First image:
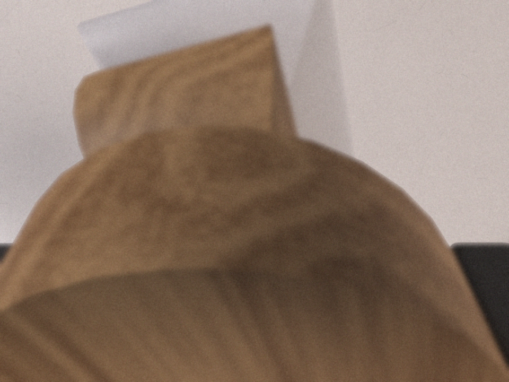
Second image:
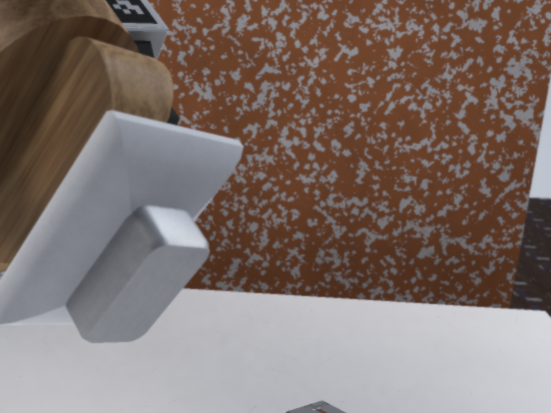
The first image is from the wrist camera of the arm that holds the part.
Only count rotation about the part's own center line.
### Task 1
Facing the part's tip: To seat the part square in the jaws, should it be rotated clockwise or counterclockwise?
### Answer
Counterclockwise
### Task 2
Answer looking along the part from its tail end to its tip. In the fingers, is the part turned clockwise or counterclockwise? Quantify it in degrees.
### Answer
15 degrees counterclockwise
